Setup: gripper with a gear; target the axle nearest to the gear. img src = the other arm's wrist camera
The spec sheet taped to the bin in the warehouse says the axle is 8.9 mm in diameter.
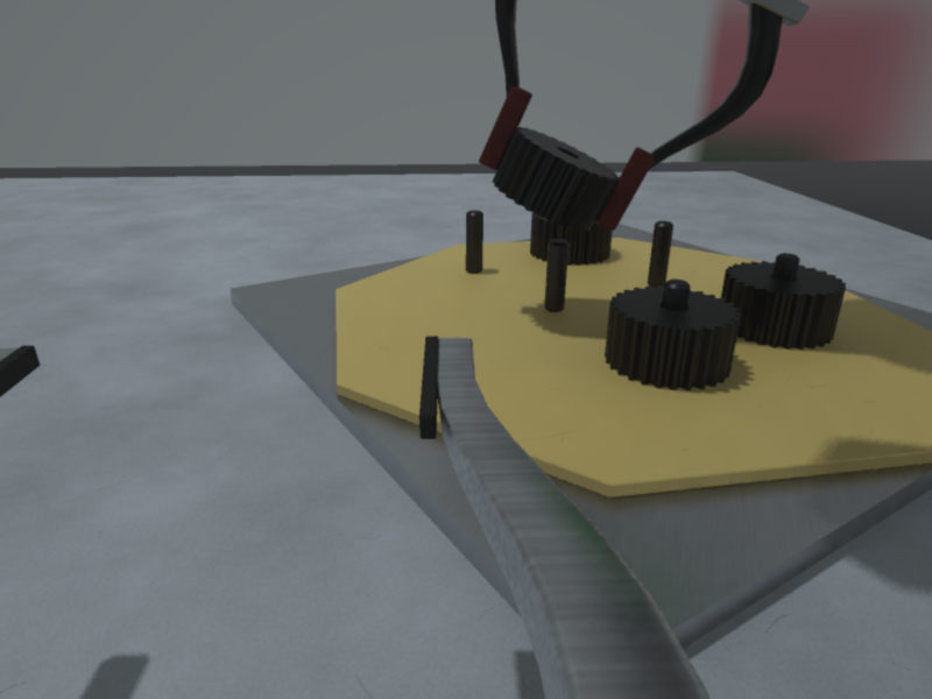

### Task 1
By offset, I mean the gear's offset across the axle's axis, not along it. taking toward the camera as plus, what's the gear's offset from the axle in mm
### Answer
+7.7 mm
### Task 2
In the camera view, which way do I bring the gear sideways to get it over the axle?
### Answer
To the right
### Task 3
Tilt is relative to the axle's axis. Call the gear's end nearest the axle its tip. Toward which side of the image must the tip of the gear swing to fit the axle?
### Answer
Right
